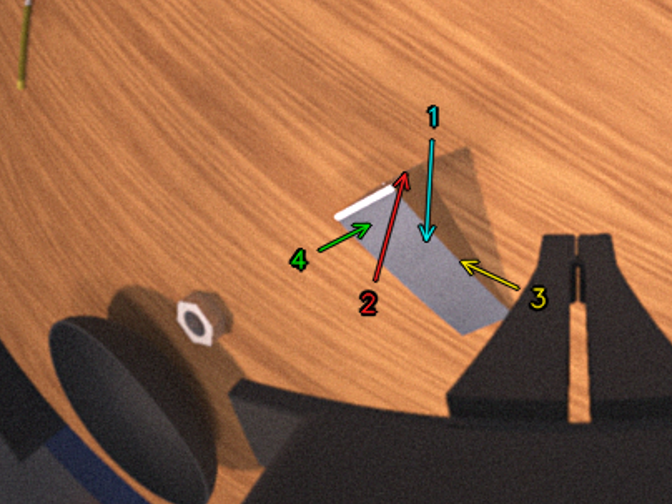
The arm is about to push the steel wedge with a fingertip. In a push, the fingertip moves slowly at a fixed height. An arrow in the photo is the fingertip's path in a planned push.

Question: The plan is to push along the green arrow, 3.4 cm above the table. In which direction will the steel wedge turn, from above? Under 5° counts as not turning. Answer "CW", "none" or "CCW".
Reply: CW
